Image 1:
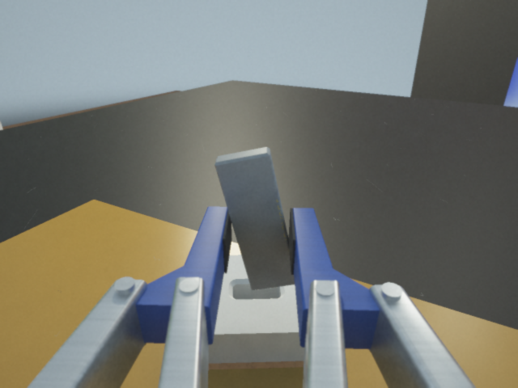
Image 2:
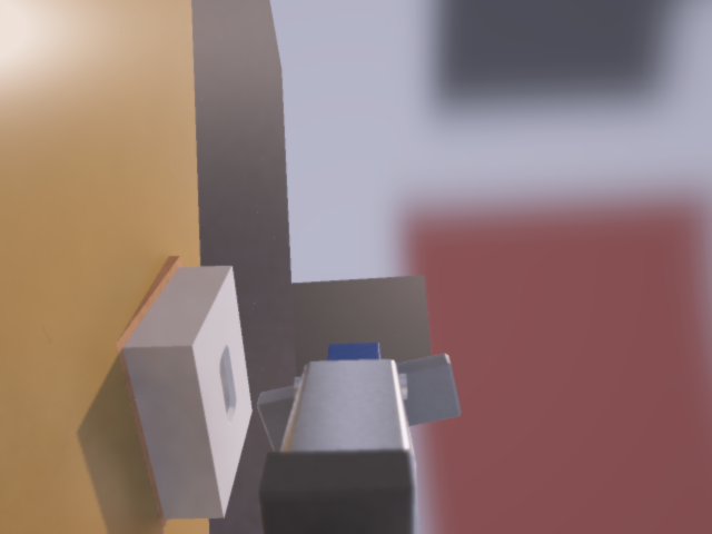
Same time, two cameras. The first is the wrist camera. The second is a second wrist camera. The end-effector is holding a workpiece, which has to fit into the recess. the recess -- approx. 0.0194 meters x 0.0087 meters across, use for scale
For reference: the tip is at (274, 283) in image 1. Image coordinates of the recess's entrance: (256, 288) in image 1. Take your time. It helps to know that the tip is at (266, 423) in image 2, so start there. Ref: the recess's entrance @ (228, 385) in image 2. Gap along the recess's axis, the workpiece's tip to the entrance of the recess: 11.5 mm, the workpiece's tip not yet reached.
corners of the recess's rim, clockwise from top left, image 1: (232, 281), (279, 280), (281, 295), (232, 296)
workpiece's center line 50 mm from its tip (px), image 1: (243, 160)
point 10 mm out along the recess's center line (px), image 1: (256, 269)
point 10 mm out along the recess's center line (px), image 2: (263, 384)
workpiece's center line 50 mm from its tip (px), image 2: (447, 385)
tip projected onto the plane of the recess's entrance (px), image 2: (223, 424)
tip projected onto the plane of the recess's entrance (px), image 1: (273, 305)

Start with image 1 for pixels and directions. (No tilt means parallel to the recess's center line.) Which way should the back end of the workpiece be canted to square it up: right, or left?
It should be canted right.

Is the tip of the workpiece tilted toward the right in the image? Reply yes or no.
yes

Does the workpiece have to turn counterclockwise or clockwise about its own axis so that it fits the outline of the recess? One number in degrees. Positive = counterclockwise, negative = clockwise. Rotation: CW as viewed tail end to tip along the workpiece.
+4

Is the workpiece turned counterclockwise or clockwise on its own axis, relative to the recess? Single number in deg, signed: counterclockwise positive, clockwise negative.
-4

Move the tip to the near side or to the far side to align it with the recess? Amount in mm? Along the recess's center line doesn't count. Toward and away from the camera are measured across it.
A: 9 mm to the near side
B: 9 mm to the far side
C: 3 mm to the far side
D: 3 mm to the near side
B

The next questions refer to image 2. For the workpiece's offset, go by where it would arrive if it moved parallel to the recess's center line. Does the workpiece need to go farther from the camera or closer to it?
Farther from the camera, by 4 mm.

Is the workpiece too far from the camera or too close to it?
Too close to the camera, by 4 mm.

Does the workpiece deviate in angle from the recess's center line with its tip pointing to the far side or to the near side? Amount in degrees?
far side, 7°

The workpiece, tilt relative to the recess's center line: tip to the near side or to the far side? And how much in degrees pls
far side, 7°
